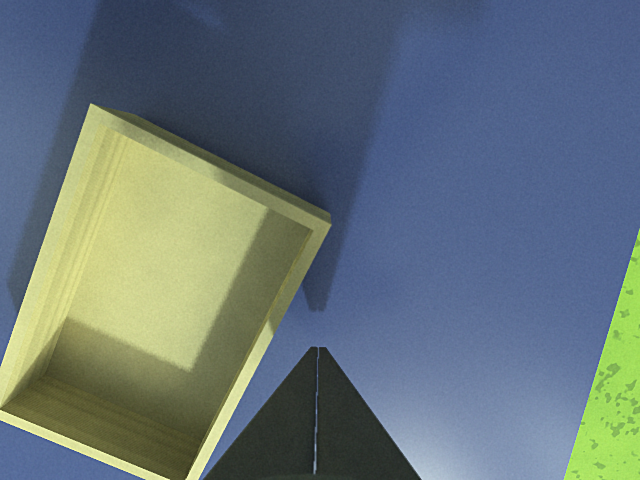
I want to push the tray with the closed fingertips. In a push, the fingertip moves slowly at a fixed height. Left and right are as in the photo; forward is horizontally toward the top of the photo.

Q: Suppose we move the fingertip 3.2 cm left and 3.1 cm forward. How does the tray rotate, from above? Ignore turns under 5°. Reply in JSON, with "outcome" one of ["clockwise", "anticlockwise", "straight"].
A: {"outcome": "anticlockwise"}

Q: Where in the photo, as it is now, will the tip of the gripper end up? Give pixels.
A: (226, 278)

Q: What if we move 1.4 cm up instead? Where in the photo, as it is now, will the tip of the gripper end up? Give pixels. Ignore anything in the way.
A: (317, 380)

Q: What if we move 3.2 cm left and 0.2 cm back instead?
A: (232, 361)
